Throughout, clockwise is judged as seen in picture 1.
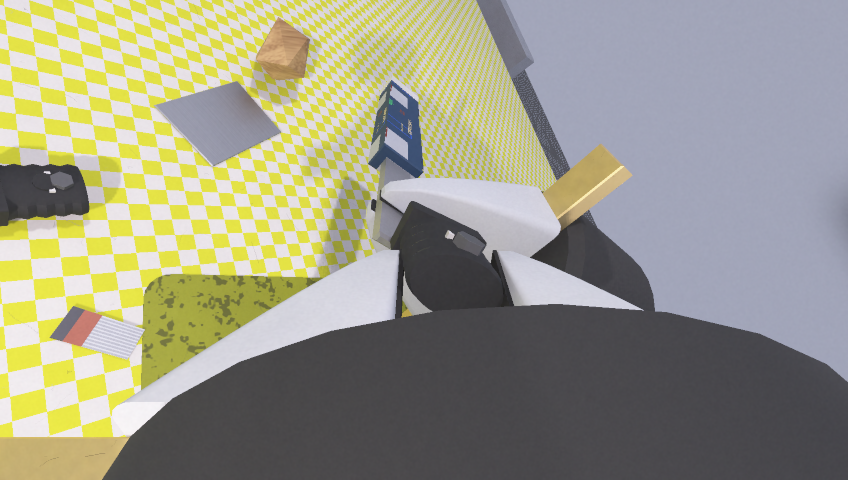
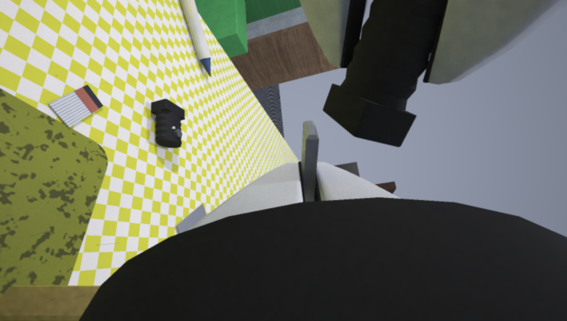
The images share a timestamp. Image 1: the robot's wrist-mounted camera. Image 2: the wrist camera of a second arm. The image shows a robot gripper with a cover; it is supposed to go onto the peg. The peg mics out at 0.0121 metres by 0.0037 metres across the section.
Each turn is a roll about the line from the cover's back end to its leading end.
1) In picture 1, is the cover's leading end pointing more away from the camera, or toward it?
away

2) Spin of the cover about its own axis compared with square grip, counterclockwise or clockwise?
clockwise

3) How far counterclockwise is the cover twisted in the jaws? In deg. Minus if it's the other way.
-26
